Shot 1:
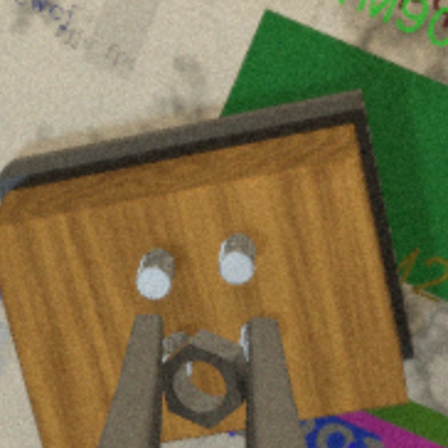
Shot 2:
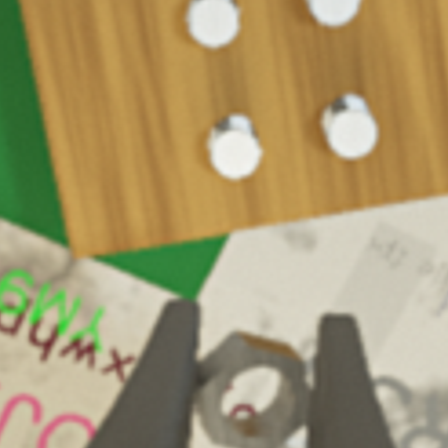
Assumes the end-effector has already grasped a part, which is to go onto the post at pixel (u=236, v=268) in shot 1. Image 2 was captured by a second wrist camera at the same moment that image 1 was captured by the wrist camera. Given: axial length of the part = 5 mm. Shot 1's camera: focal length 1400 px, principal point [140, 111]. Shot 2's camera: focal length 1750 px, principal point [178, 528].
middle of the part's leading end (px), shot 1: [212, 370]
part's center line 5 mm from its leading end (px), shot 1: [199, 386]
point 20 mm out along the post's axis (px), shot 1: [229, 316]
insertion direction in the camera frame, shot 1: [0.12, -0.25, 0.96]
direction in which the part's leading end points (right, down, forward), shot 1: [0.35, -0.22, 0.91]
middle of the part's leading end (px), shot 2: [243, 383]
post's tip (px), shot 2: [235, 154]
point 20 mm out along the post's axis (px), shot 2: [239, 191]
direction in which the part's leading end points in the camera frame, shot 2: [-0.23, -0.42, 0.88]
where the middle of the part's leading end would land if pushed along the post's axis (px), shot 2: [231, 228]
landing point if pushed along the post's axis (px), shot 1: [236, 216]
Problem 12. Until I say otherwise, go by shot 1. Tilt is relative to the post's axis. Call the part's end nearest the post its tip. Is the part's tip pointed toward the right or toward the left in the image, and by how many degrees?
Toward the right, 14°
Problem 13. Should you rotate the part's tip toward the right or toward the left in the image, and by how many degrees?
Toward the left, 14°
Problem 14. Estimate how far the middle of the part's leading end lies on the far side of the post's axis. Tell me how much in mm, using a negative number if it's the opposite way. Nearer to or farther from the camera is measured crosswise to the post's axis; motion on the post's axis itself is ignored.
-8.9
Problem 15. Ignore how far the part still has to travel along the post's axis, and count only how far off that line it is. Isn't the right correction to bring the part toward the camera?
No
